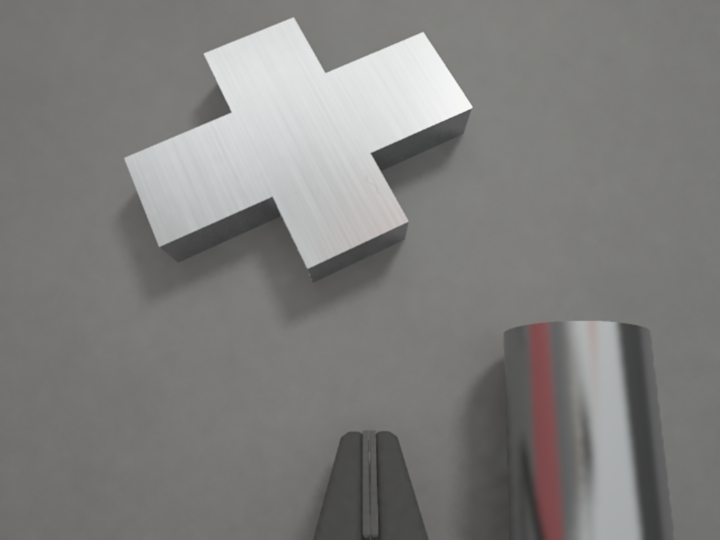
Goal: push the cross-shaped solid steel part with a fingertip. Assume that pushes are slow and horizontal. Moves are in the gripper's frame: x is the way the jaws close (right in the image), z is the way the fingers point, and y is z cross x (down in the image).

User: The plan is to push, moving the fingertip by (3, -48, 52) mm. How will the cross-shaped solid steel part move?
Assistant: It slides, and turns counterclockwise by about 20° (seen from above).

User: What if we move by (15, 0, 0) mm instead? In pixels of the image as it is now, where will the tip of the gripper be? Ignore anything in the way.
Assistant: (432, 437)

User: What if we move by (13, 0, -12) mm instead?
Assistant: (428, 480)
